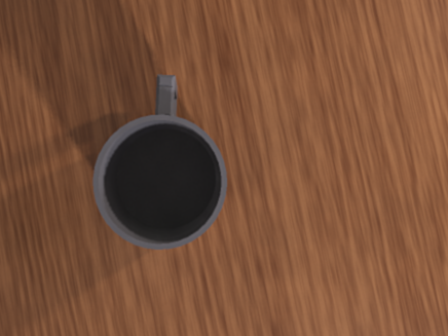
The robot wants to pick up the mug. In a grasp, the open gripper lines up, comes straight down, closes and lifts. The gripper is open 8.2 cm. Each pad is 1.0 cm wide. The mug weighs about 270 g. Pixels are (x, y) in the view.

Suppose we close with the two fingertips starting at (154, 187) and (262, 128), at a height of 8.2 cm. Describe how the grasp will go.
It's held firmly, and lifts cleanly.
